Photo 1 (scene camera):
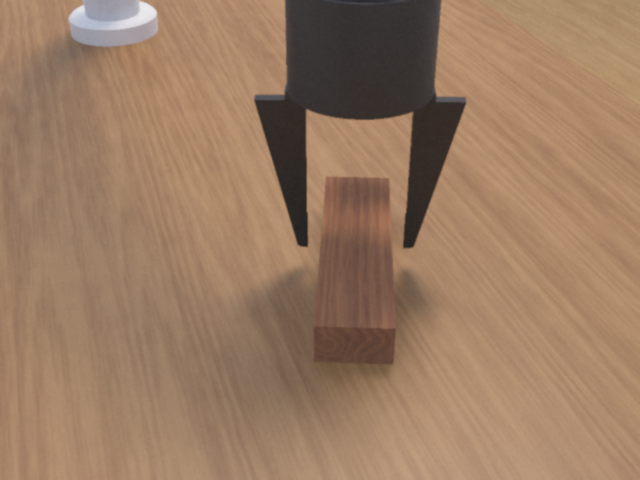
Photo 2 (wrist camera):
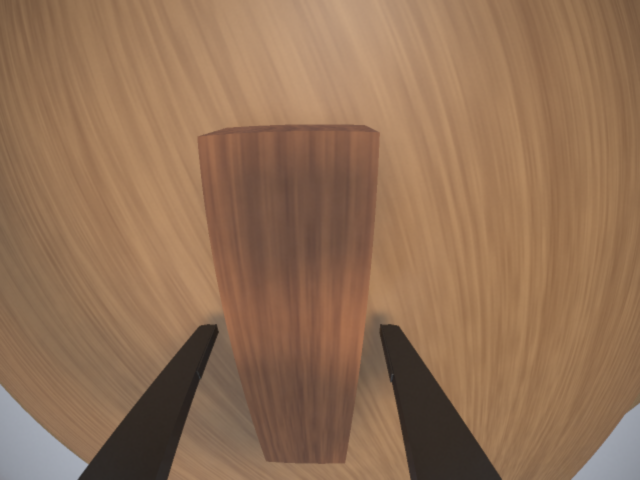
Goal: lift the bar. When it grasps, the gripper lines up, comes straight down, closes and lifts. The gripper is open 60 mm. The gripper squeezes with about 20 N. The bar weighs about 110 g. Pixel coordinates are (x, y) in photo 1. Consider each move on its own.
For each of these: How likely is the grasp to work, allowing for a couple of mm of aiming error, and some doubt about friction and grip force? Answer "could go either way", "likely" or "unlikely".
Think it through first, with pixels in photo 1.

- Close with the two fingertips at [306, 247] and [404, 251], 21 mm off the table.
Way in: clear.
The fingers overlap it by 4 mm from their tips.
Width at the pads: 43 mm
Once gripped, the pads press on it head-on.
Weight: about 110 g
Center of mass: [355, 259], 1 mm horizontally from the middle of where it's gripped
The pads can hold that.
Answer: likely

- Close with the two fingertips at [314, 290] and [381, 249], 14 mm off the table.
Way in: a finger hits the bar at [380, 233].
Answer: unlikely

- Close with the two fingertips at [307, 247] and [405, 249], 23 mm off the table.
Way in: clear.
The fingers overlap it by 3 mm from their tips.
Width at the pads: 43 mm
Once gripped, the pads press on it head-on.
Weight: about 110 g
Center of mass: [355, 259], 2 mm horizontally from the middle of where it's gripped
The pads can hold that.
Answer: likely
